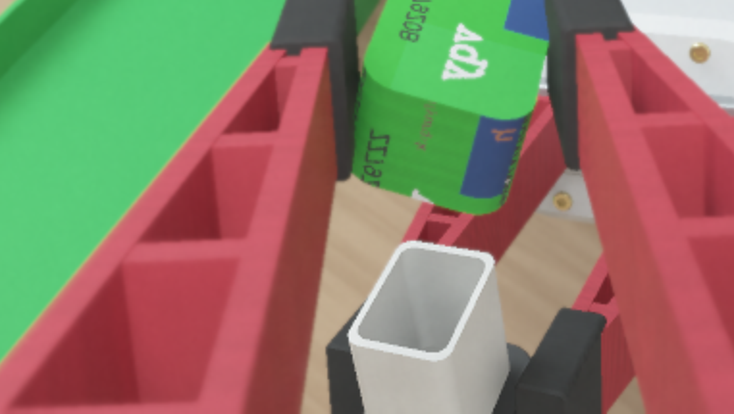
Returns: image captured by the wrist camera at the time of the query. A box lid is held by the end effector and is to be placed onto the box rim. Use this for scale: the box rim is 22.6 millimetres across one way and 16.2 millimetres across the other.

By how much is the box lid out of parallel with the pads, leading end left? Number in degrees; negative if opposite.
13
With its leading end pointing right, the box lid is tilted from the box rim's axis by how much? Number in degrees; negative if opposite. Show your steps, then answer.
Leading end at (440, 128)
10 mm back along its center line: (454, 72)
If it were straight, that would be at (429, 65)
The difference has a component of 22.7 px right
At about 7.76 px/mm, that's 22.7 / 7.76 = 2.9 mm
Its back end leans asin(2.9 / 10) = 17° that way, so its leading end points left
Final answer: -17
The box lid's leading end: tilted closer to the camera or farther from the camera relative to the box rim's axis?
Farther
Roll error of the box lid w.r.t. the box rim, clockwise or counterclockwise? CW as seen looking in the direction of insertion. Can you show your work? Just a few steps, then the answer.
Across its leading end, its midline runs from (363, 107) to (517, 150)
Matched to the box rim, that would run from (368, 99) to (514, 159)
So it's rolled about 10° counterclockwise
Final answer: Counterclockwise
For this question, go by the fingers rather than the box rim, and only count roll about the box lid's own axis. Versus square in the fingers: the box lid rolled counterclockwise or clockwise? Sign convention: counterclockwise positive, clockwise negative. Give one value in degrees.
-13
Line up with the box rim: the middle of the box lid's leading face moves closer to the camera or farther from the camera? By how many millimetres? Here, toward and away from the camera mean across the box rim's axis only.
6.2 mm farther
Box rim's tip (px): (422, 297)
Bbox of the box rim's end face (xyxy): [342, 238, 498, 363]
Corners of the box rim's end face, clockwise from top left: (402, 238), (498, 254), (446, 363), (342, 342)
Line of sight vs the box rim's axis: 47 deg
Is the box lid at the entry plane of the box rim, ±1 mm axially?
No
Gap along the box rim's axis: 33.8 mm
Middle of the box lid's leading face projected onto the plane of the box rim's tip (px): (471, 318)
